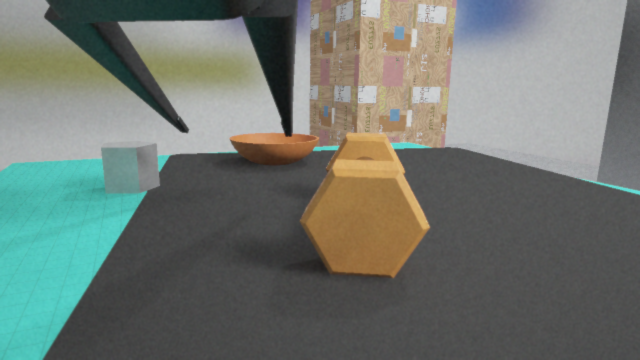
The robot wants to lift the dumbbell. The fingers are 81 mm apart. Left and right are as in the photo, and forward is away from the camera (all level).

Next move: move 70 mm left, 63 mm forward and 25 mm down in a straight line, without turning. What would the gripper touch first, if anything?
The pentagonal steel block
